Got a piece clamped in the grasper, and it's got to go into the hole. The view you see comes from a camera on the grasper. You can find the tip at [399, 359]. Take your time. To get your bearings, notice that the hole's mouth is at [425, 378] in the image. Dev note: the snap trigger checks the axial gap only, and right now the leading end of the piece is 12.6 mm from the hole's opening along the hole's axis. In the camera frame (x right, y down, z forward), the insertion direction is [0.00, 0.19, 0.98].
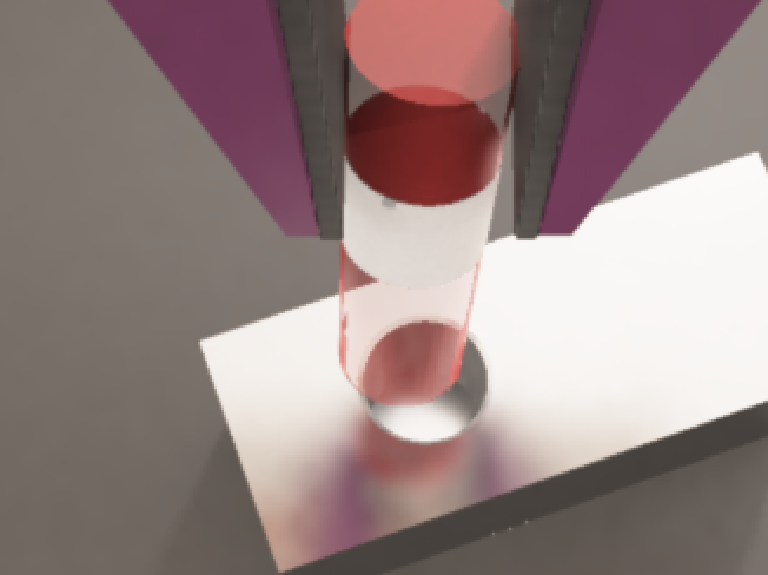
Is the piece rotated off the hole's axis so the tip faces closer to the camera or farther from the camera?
Closer
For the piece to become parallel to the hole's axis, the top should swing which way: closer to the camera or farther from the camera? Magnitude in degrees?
Closer, 14.0°
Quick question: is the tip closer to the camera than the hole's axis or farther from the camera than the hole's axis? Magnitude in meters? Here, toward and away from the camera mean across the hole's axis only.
Closer, 0.0025 m
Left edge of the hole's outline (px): [362, 379]
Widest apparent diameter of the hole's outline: 126 px
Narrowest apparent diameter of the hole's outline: 119 px
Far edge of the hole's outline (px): [424, 319]
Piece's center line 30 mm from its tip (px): [424, 133]
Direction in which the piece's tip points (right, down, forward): [-0.08, 0.42, 0.90]
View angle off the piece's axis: 34.6°
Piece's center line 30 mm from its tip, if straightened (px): [392, 215]
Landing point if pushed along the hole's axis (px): [401, 399]
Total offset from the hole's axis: 0.0037 m
